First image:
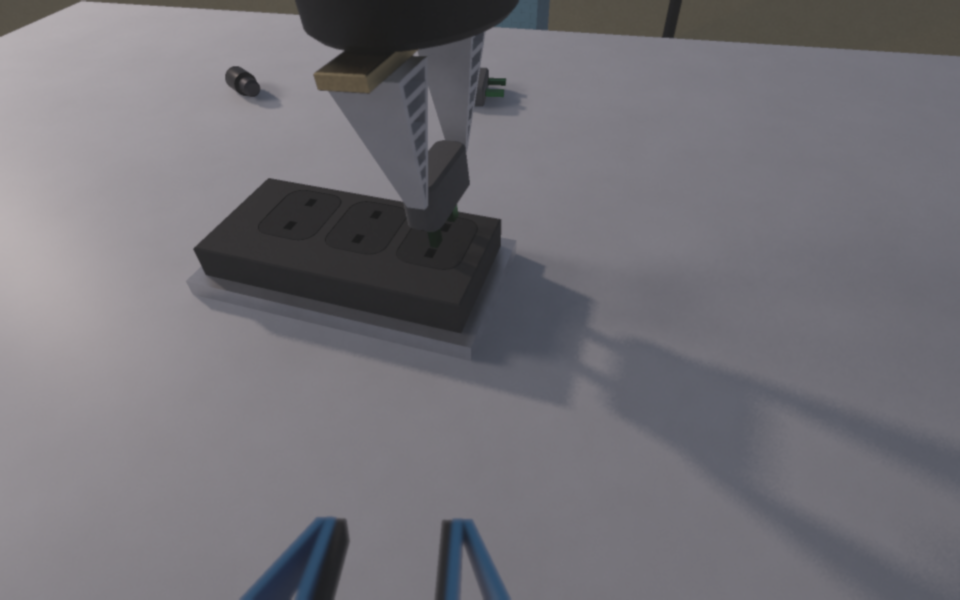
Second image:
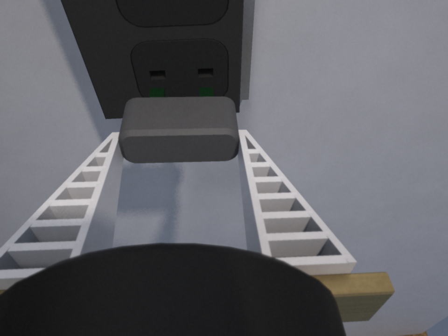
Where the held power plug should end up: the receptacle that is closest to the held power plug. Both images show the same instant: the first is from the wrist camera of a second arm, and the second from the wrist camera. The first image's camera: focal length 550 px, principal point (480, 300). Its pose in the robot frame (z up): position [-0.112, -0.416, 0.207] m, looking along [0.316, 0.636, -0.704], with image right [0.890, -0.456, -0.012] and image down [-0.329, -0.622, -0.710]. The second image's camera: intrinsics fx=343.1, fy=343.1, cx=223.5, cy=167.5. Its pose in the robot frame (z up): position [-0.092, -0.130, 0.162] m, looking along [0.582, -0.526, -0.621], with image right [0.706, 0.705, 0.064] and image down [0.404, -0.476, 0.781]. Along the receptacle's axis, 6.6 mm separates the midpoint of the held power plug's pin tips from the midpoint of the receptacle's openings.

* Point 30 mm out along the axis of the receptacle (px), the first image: (434, 190)
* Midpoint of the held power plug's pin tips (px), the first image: (445, 231)
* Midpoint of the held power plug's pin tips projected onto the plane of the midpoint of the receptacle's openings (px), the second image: (182, 81)
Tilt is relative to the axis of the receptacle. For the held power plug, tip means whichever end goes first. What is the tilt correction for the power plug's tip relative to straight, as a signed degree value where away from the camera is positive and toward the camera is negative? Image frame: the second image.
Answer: -4.8°
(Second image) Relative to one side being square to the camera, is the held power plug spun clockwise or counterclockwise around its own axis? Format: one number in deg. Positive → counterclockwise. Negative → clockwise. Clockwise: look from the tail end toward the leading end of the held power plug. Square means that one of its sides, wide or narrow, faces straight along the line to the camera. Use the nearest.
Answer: 5.2
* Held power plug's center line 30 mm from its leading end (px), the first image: (436, 179)
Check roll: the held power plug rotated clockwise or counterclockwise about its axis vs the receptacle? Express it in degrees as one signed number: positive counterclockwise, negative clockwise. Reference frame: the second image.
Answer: -2.3
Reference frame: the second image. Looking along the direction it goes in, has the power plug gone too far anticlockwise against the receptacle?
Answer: No
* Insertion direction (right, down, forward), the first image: [0.01, 0.71, 0.70]
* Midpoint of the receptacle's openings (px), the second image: (181, 74)
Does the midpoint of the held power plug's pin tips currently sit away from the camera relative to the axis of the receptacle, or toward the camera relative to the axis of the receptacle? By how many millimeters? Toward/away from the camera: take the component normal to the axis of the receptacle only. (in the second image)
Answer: Away, 4.3 mm
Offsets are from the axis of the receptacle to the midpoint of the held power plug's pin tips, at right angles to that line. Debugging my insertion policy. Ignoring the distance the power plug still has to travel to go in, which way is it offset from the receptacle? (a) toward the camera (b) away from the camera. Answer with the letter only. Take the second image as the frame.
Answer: b
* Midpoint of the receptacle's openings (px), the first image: (438, 239)
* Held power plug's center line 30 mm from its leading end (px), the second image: (180, 133)
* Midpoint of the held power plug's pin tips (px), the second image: (182, 90)
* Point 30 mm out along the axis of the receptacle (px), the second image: (180, 119)
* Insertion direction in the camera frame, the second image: [-0.06, -0.78, 0.62]
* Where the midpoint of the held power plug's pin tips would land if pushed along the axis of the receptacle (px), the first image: (445, 241)
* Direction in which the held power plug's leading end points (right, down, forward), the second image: [-0.06, -0.73, 0.68]
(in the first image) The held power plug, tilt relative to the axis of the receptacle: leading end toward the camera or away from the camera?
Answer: Toward
